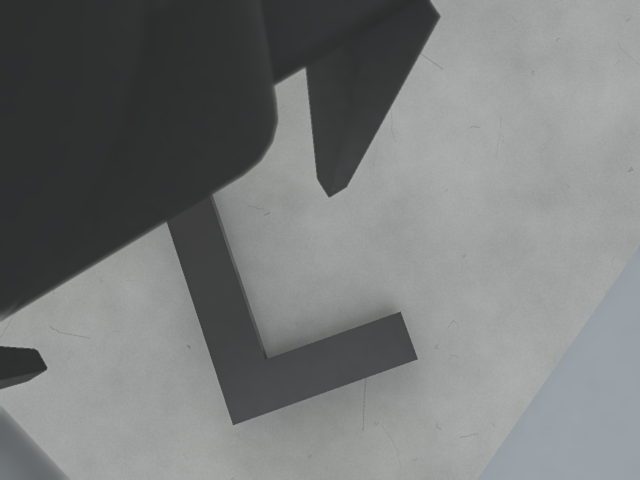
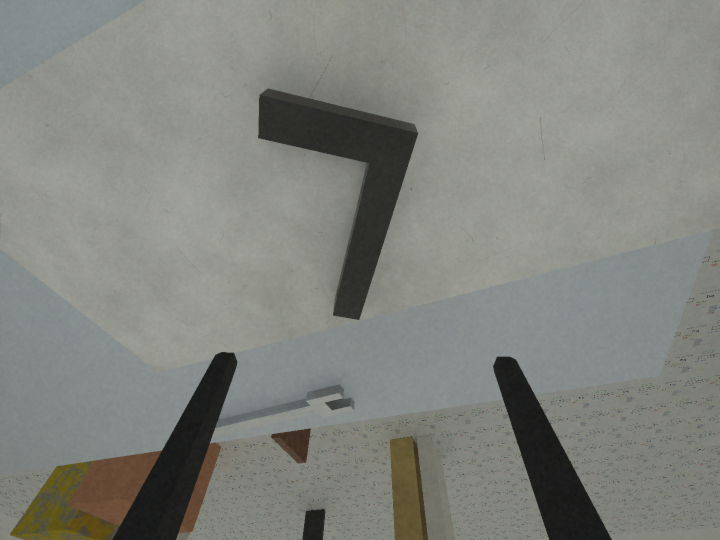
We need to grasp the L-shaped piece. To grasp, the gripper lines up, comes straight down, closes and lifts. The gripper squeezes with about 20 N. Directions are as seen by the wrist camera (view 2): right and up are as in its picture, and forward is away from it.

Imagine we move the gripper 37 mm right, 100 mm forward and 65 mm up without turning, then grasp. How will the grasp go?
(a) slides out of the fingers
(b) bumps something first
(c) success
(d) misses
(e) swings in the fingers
c
